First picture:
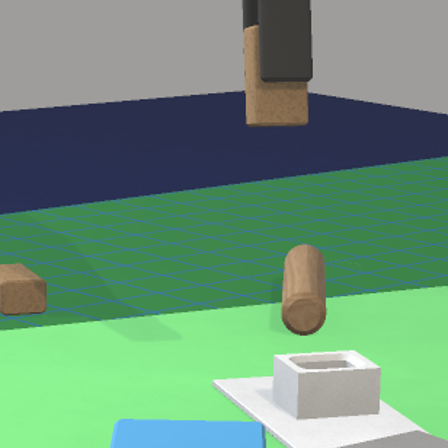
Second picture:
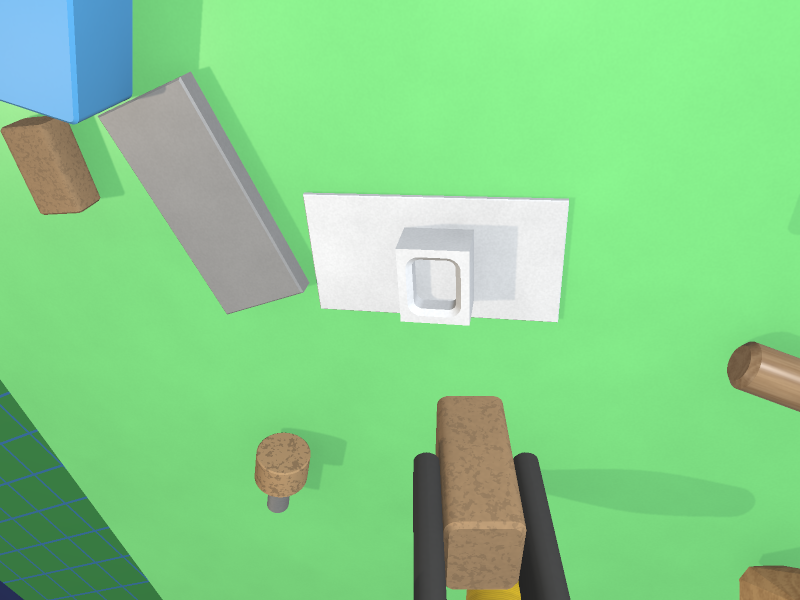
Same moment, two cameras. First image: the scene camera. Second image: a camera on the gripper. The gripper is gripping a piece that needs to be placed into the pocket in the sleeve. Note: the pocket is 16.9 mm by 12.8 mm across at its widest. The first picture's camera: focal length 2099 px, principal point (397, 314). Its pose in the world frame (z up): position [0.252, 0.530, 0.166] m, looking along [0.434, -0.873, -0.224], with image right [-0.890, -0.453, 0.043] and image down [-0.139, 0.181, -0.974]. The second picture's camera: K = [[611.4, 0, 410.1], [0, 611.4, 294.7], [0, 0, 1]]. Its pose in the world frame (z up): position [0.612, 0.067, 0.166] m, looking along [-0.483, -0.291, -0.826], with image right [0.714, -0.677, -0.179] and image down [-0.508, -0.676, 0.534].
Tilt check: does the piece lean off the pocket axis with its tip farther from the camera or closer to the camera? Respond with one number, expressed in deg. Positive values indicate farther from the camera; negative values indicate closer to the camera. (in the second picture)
2.1
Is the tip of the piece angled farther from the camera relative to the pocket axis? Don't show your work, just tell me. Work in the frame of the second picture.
yes
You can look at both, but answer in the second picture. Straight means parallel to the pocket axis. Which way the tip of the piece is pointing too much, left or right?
It points too much to the left.
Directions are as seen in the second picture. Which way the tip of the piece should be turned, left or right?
It should be turned to the right.
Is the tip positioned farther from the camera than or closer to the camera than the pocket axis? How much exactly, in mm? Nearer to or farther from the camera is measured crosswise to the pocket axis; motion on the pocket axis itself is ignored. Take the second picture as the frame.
14.3 mm closer
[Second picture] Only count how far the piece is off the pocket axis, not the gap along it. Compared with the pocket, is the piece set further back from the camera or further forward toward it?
Further forward
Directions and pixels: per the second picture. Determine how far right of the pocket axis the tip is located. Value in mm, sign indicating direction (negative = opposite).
14.3
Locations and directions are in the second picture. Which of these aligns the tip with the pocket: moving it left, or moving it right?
left
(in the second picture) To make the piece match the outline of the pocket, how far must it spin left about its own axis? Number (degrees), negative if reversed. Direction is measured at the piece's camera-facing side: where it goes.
3.0
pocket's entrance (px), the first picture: (327, 361)
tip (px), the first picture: (277, 125)
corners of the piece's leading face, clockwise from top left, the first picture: (247, 126), (257, 125), (307, 124), (296, 126)
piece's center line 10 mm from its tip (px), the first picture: (276, 90)
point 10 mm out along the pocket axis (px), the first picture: (328, 327)
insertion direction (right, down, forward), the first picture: [-0.04, 0.97, 0.22]
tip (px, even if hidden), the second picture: (467, 425)
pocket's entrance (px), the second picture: (433, 288)
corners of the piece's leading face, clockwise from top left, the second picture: (440, 396), (498, 396), (493, 453), (438, 453)
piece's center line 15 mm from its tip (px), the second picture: (475, 489)
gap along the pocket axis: 66.0 mm
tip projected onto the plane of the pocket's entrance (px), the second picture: (492, 256)
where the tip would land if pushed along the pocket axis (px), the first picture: (270, 349)
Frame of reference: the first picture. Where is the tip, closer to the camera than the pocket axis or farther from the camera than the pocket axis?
farther
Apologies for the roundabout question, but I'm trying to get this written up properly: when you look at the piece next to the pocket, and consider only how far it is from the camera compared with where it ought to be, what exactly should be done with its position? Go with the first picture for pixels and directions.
Move it closer to the camera
